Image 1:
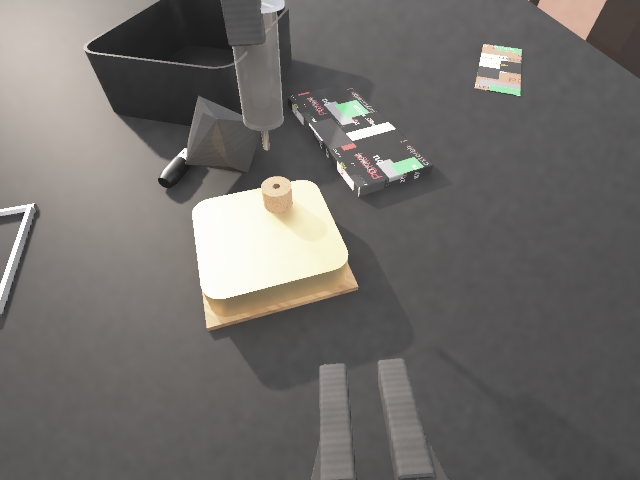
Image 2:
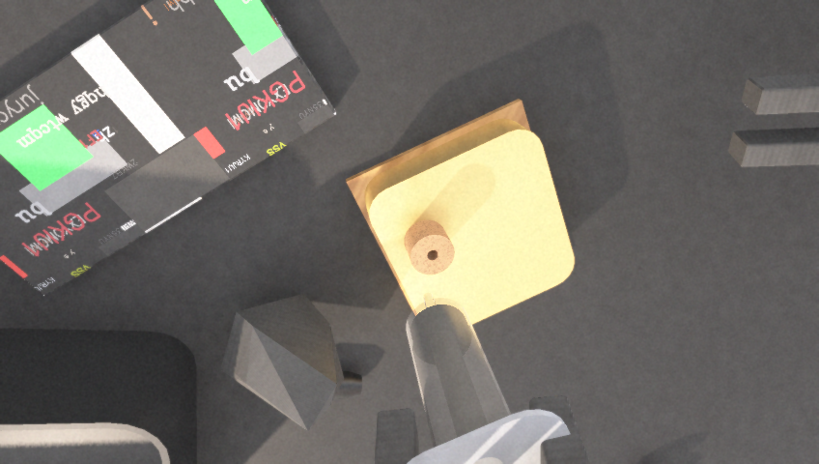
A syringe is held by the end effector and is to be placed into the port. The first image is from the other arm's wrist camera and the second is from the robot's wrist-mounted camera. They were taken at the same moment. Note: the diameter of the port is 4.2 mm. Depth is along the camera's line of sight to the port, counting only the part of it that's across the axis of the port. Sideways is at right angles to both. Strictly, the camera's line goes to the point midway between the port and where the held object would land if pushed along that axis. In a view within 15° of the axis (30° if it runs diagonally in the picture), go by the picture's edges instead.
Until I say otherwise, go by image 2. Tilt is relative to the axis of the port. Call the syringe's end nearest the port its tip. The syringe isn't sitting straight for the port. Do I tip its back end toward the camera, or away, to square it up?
Away
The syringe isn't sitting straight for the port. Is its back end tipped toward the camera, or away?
Toward
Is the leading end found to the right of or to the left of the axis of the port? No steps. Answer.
Left
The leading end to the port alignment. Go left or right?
Right
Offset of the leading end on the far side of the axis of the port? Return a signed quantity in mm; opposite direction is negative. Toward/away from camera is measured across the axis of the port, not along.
1.7
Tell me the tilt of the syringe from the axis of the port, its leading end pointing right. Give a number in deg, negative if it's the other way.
2
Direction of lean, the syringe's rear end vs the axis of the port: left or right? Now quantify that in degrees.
Left, 2 deg
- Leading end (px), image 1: (266, 148)
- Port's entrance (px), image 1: (276, 186)
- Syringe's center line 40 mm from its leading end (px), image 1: (258, 69)
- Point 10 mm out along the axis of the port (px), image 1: (274, 171)
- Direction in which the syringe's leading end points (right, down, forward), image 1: [-0.02, 0.67, 0.74]
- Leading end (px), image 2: (427, 296)
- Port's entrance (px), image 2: (432, 255)
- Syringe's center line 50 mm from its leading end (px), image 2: (465, 407)
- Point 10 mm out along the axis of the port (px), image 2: (439, 268)
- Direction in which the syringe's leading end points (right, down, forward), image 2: [-0.15, -0.42, 0.89]
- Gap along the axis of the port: 19.8 mm
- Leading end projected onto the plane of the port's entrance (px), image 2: (416, 266)
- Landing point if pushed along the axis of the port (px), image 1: (270, 178)
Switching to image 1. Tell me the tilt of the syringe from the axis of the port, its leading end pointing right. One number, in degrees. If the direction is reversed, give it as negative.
-1
